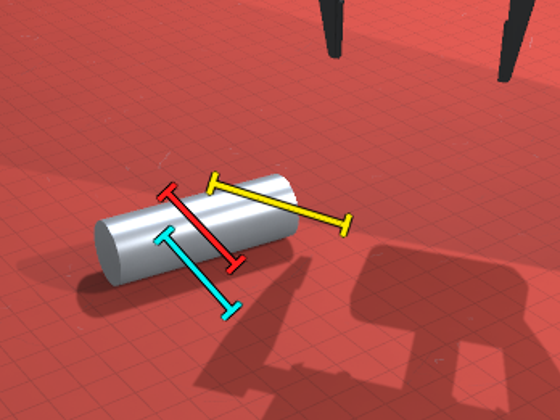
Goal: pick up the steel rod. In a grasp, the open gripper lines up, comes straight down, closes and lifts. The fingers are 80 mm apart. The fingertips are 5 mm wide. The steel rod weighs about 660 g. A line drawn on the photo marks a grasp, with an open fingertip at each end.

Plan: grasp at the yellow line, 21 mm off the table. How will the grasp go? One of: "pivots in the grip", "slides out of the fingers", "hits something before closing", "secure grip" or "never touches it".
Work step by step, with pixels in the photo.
Open fingertips: [212, 183] and [346, 225]
Way in: clear.
The fingers overlap it by 13 mm from their tips.
They meet a corner or a slope.
That's too steep for friction to hold.
Answer: slides out of the fingers
